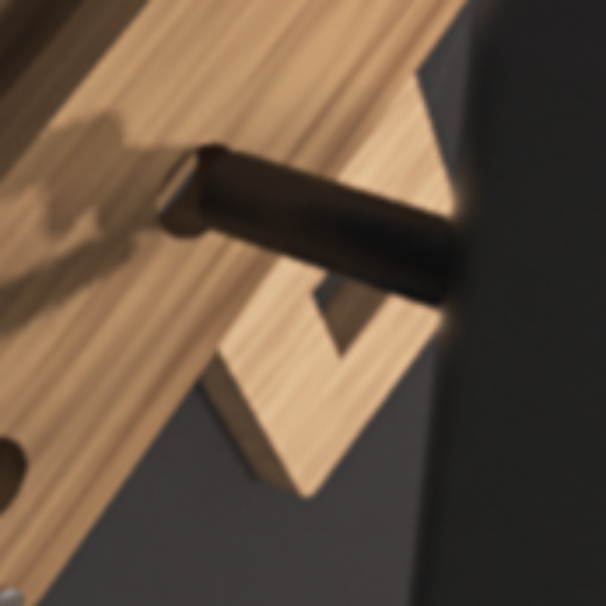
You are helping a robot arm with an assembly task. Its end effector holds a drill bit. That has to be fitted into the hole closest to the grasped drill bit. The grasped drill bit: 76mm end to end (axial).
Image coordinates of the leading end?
[226, 190]

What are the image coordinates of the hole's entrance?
[200, 191]

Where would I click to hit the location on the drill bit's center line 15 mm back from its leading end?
[334, 226]

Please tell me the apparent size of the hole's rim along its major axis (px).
107

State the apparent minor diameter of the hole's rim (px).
72

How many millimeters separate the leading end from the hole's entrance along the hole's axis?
2 mm

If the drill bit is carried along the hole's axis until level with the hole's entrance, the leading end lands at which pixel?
[214, 185]

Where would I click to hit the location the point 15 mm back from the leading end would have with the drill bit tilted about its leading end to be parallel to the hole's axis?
[332, 241]

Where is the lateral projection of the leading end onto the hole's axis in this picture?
[211, 197]

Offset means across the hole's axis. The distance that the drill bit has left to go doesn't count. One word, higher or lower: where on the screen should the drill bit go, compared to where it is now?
lower

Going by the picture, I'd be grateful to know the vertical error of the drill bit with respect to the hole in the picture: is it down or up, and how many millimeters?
Up, 1 mm

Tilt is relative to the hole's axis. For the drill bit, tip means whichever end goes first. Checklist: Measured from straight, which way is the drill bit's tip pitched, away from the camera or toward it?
The tip is pitched 3° away from the camera.

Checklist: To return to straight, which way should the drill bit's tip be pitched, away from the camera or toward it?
The tip should be pitched 3° toward the camera.

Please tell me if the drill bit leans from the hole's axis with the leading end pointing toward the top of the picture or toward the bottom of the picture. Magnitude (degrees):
5° down

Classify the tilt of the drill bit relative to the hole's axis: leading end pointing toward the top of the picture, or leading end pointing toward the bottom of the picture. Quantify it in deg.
5° down
